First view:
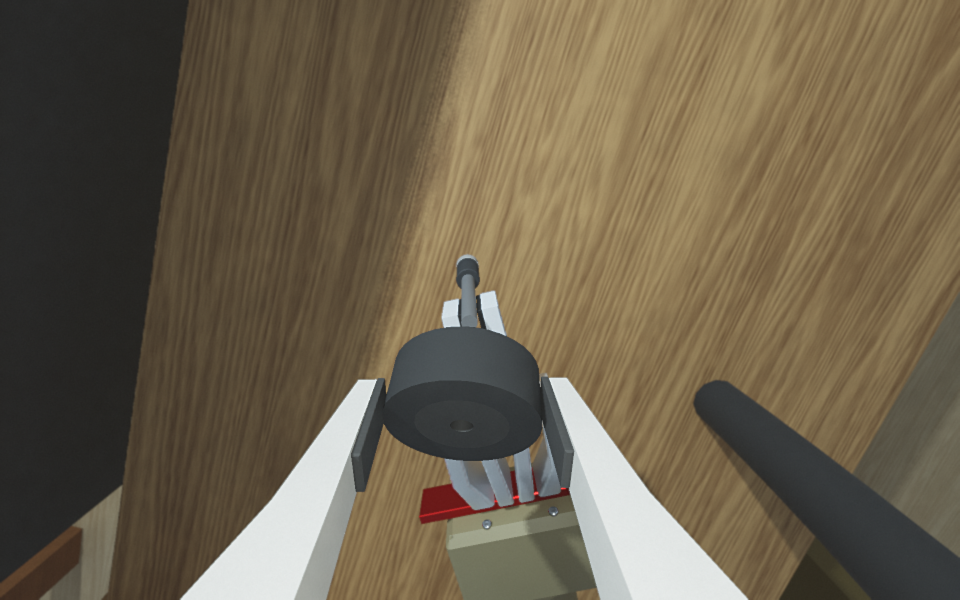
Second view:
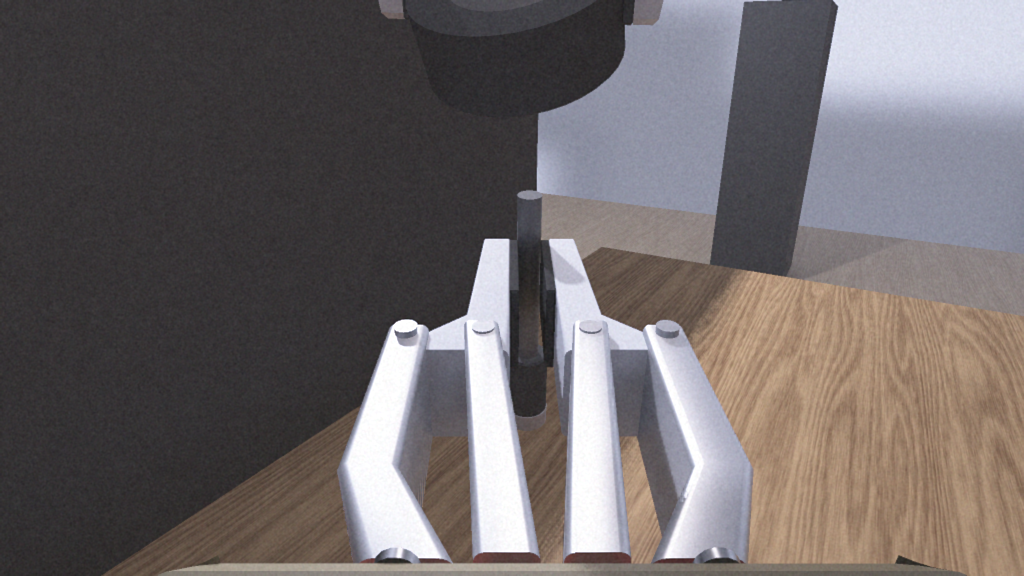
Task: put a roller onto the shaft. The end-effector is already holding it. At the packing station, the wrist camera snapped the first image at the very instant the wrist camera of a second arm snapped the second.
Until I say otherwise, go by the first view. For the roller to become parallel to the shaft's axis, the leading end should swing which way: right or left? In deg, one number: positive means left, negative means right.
5
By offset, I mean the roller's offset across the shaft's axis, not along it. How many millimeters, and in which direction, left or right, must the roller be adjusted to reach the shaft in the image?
1.3 mm, right
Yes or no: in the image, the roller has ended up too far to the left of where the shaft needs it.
Yes
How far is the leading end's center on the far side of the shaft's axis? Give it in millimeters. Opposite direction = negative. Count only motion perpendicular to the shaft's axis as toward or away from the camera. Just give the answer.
1.6
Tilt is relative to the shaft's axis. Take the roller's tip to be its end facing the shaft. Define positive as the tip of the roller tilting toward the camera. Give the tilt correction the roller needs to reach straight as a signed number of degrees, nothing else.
-23
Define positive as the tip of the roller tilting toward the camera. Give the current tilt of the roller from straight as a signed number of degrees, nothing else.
23
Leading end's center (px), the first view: [466, 372]
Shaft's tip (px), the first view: [469, 322]
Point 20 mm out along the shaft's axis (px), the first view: [470, 346]
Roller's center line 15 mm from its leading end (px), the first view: [463, 413]
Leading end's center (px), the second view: [525, 59]
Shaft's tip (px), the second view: [529, 194]
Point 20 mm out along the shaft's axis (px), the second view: [531, 119]
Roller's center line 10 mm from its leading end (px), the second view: [518, 18]
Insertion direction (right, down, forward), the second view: [0.00, 0.87, 0.49]
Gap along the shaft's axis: 34.4 mm
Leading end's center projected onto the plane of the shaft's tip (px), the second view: [523, 196]
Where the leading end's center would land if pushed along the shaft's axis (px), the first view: [466, 326]
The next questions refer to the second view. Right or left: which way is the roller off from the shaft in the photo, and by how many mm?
Left, 1.6 mm
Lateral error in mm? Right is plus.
-1.6 mm
